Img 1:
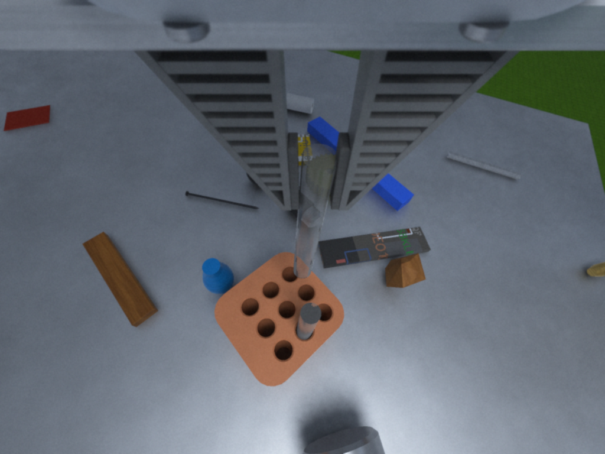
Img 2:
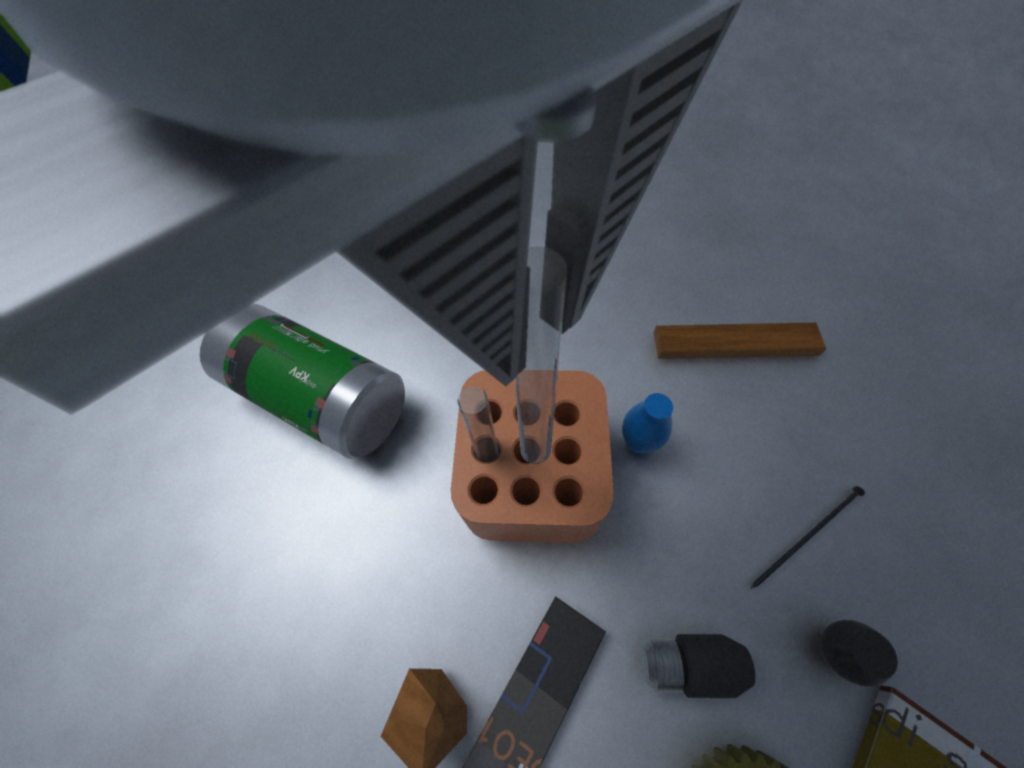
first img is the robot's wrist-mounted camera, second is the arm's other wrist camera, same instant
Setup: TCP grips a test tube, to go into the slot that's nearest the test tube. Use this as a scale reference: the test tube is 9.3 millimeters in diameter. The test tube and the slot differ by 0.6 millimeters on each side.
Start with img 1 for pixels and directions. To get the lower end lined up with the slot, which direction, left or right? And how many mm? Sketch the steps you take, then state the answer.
Lower end at (302, 270), slot at (306, 292)
Gap along the axis ≈ 36.4 mm
Pushed straight in, it lands at (299, 291)
Its miss has a component of 7.5 px left
Scale that way ≈ 1.59 px/mm
Offset = 7.5 / 1.59 = 4.7 mm
Answer: Right, 4.7 mm
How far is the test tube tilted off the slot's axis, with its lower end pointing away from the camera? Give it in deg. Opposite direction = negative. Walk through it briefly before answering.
If it were straight, the test tube would be seen about 21° from end-on
It's seen about 21° from end-on
Its rear end leans 21 - 21 = 0°
Answer: 0
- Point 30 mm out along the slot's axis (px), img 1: (310, 275)
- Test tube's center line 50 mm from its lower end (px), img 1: (310, 220)
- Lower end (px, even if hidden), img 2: (535, 450)
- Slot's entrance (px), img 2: (526, 490)
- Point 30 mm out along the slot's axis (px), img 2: (524, 466)
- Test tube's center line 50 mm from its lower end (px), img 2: (535, 371)
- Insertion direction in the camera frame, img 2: [0.04, 0.48, 0.88]
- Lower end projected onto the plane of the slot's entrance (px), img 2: (535, 482)
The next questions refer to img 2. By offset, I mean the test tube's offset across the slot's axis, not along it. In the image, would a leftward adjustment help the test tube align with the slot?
Yes
